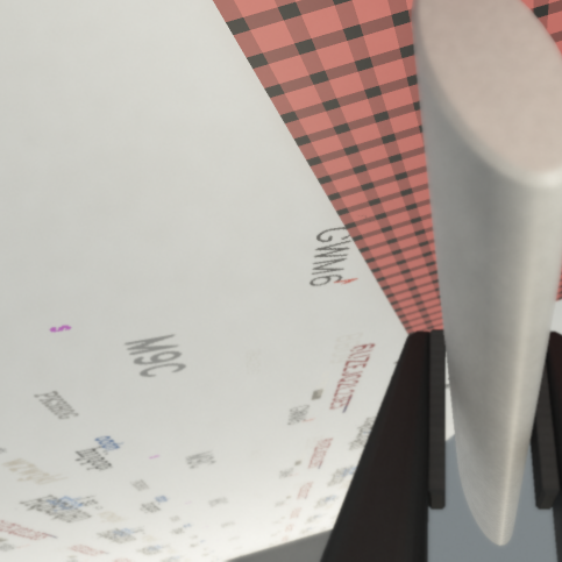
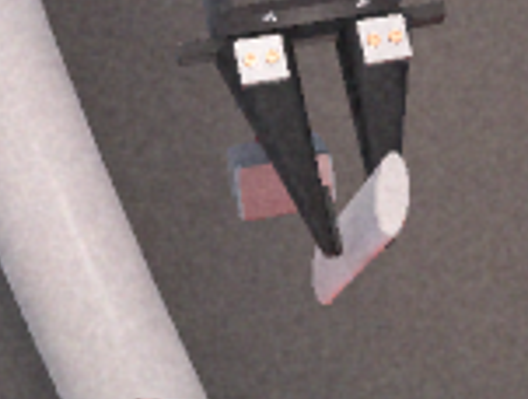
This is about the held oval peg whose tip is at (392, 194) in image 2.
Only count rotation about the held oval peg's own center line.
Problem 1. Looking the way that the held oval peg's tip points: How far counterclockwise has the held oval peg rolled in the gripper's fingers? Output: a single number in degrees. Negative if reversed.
15
